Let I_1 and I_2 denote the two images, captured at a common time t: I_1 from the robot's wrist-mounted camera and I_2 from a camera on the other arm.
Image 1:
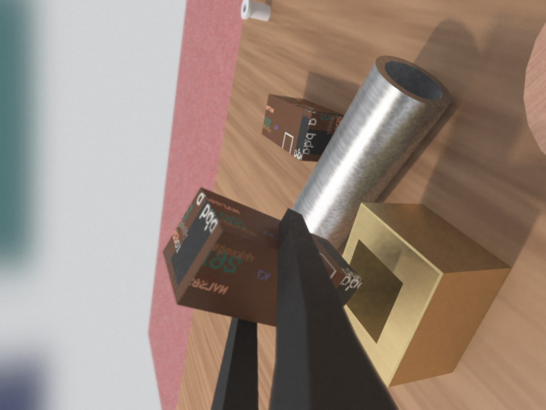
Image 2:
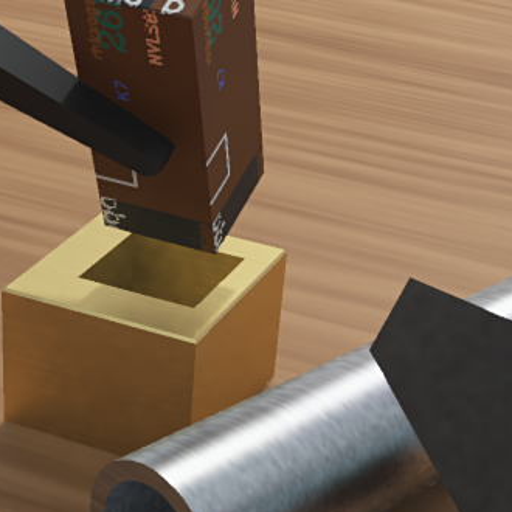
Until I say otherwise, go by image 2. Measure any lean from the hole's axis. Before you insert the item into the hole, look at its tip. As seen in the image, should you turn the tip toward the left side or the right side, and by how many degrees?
The left side, 8 degrees
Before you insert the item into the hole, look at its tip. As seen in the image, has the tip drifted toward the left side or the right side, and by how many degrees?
The right side, 8 degrees
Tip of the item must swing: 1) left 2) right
1
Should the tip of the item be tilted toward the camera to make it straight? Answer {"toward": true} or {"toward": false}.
{"toward": true}
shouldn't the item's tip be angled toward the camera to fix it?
yes
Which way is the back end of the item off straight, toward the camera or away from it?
Toward the camera, by 20°.
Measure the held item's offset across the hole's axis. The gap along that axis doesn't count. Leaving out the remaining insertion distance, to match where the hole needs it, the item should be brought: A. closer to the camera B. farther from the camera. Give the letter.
B
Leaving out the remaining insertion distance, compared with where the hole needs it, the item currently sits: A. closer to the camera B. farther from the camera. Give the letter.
A
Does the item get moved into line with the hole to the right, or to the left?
left
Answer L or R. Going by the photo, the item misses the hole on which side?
R
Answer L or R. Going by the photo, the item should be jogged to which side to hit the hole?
L
